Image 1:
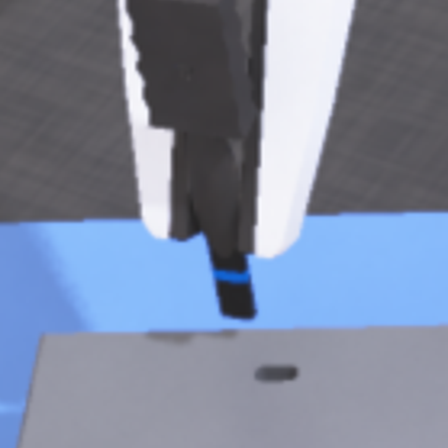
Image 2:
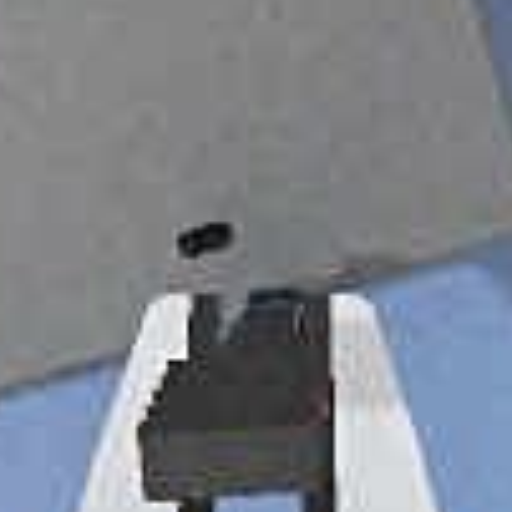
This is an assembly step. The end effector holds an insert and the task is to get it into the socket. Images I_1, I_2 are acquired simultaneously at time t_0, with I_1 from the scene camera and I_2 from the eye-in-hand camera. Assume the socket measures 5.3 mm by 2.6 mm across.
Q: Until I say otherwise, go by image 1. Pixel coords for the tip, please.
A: (238, 313)
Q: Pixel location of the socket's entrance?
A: (276, 373)
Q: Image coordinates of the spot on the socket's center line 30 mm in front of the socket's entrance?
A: (243, 191)
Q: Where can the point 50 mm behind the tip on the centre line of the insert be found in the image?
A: (181, 8)
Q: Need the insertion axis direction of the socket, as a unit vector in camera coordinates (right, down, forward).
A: [0.08, 0.76, 0.65]
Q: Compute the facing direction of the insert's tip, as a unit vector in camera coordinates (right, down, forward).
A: [0.08, 0.73, 0.68]
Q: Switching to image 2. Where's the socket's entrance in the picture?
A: (205, 240)
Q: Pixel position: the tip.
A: (273, 298)
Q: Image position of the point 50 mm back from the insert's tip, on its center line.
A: (231, 450)
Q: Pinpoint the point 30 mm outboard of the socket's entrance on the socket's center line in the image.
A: (179, 319)
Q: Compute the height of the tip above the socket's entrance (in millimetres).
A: 4 mm
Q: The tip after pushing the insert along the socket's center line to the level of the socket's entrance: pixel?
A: (275, 288)
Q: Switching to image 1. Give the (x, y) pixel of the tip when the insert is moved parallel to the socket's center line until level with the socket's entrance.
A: (243, 337)
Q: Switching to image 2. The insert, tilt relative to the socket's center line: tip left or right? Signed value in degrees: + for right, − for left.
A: +1
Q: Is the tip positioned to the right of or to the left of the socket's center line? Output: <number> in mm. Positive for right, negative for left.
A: +6
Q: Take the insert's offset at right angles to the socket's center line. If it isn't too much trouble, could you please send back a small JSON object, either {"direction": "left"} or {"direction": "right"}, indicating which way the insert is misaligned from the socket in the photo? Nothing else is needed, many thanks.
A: {"direction": "right"}
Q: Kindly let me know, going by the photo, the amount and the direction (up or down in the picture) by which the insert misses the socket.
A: Down, 4 mm
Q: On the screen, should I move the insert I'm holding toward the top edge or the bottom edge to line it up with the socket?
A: top
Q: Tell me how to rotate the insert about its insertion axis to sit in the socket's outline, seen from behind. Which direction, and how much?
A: Counterclockwise, 13 degrees
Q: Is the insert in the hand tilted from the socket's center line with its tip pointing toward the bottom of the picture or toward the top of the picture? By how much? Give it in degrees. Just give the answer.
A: down, 2 deg
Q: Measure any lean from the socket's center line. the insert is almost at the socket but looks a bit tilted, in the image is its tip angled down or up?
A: its tip is angled down.
